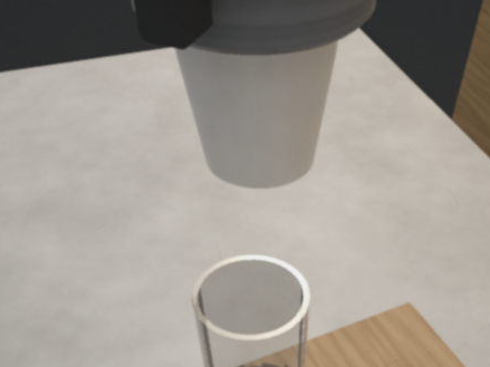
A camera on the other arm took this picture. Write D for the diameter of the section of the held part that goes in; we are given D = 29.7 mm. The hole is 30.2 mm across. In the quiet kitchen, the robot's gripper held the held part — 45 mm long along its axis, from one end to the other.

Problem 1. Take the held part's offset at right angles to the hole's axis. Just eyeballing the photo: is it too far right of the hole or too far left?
It's too far right.
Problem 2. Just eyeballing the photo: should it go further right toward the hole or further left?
It should go further left.
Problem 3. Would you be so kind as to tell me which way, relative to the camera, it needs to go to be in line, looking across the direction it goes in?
Away from the camera
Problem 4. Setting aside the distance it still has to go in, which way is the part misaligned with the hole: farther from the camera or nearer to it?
Nearer
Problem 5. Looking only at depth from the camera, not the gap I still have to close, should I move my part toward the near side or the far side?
Toward the far side.
